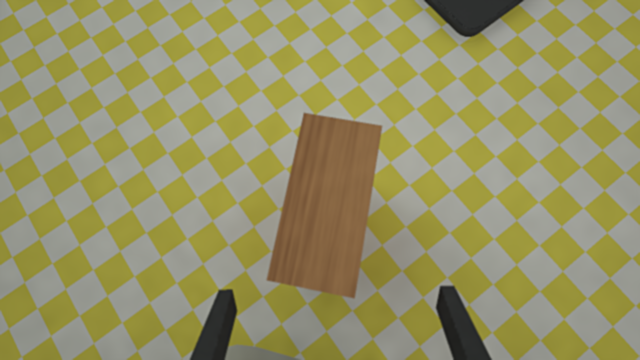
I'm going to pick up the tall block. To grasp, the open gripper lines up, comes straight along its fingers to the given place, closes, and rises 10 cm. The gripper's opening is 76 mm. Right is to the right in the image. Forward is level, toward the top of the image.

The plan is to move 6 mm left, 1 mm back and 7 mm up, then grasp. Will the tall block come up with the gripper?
No.

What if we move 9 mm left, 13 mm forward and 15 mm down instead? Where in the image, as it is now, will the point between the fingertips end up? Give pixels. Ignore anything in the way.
(313, 263)

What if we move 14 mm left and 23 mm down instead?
(302, 294)
